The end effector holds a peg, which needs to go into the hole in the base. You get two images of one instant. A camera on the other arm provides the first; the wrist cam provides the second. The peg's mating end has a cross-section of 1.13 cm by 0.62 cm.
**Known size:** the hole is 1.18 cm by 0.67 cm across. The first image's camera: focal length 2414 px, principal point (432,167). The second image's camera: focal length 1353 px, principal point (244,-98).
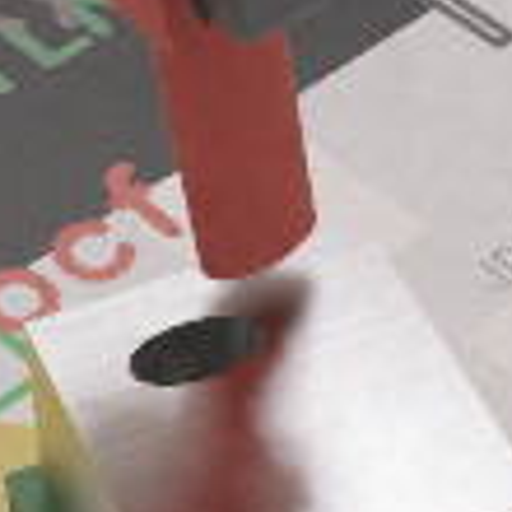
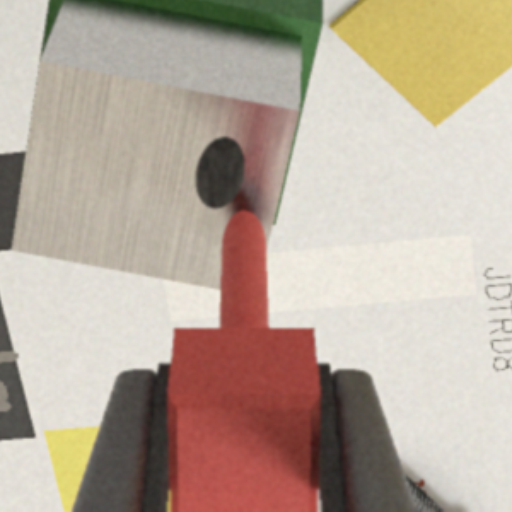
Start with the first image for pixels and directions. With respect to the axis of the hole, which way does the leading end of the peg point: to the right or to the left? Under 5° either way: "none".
Right
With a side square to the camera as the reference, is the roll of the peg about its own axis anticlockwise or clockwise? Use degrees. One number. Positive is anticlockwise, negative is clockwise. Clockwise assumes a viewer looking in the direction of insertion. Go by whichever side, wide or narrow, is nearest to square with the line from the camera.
+27
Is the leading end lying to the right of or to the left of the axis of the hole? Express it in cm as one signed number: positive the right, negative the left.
+0.56
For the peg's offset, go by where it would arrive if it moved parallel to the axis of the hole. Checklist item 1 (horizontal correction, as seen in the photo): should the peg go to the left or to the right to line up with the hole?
Left
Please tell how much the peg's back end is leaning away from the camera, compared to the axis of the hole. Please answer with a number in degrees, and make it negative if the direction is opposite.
-1
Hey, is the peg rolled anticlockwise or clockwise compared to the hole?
Anticlockwise
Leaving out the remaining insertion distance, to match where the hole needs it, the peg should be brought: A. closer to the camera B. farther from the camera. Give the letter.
A
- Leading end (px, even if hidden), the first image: (259,245)
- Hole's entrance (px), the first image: (195,350)
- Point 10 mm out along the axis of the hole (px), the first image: (192,268)
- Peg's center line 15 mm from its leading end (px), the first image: (235,119)
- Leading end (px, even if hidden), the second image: (244,246)
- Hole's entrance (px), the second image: (220,173)
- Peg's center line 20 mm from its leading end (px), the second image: (244,329)
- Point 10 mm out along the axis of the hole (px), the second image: (214,215)
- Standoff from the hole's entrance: 0.43 cm
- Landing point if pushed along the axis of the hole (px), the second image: (245,228)
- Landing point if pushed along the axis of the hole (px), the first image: (259,280)
